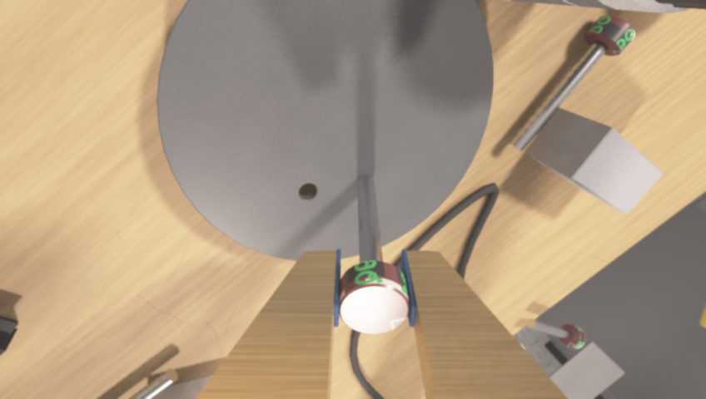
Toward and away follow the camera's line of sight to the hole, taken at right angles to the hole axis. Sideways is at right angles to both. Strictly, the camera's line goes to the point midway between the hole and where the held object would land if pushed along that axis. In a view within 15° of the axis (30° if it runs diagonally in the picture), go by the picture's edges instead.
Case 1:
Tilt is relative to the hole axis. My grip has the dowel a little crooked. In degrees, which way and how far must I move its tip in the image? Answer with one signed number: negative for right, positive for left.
17°
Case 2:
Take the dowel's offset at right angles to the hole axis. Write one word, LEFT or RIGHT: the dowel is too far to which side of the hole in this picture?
RIGHT
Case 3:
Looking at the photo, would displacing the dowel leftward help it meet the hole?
Yes
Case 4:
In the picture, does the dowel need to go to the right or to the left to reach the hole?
It needs to go to the left.
